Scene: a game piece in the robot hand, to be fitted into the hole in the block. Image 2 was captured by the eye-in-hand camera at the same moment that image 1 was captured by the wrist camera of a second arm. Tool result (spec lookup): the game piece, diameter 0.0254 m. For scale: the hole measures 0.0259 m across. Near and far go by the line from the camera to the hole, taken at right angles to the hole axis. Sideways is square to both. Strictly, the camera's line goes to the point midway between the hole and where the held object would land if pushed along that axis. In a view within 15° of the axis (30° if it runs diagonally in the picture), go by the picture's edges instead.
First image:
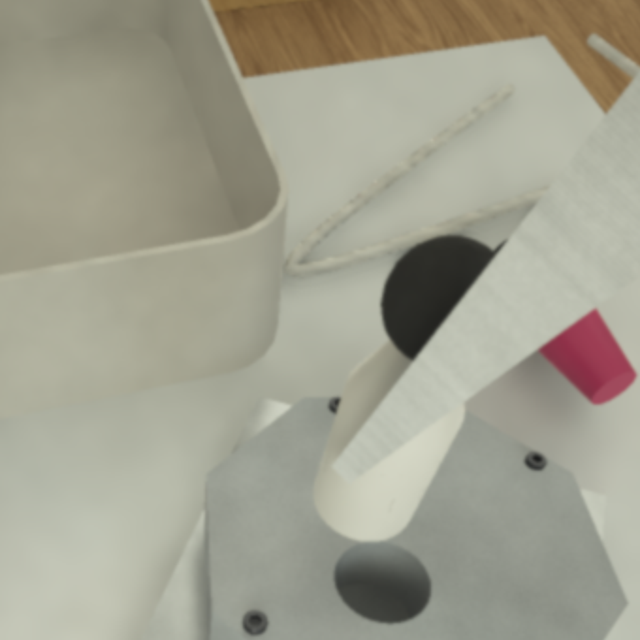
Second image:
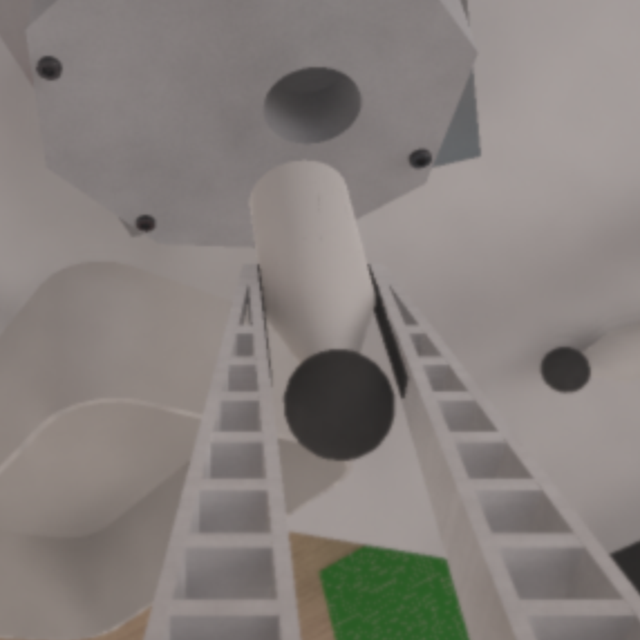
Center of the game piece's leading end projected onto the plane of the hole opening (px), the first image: (348, 544)
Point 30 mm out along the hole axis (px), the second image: (322, 189)
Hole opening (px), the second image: (311, 107)
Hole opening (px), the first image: (382, 580)

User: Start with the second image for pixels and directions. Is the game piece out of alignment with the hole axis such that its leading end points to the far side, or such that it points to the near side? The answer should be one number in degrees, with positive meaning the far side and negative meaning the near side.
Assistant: 4

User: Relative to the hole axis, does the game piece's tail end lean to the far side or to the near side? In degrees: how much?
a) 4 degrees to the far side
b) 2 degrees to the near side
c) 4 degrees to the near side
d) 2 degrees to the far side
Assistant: c
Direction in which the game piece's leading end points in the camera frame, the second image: [-0.05, -0.74, 0.67]
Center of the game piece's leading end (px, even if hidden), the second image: (297, 197)
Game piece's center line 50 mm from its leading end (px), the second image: (328, 350)
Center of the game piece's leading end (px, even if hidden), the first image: (362, 499)

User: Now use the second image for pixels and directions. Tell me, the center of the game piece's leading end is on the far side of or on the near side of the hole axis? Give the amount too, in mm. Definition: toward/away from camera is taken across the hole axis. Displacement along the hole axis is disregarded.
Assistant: Far side, 12 mm

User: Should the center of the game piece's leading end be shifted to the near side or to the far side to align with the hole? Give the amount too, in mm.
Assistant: Near side, 12 mm
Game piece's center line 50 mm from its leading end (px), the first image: (422, 357)

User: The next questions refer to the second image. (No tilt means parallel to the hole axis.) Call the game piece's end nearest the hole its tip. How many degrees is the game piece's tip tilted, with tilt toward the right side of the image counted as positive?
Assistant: -4°

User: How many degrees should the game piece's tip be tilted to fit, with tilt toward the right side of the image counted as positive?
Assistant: 4°
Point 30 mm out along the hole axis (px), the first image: (410, 510)
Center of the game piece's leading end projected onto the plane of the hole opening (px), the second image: (292, 145)

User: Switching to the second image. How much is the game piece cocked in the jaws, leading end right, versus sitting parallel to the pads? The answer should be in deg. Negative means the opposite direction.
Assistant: -3

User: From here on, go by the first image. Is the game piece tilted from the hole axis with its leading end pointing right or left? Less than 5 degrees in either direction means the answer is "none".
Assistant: none

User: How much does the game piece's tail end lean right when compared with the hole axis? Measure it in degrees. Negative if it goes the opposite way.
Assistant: 4
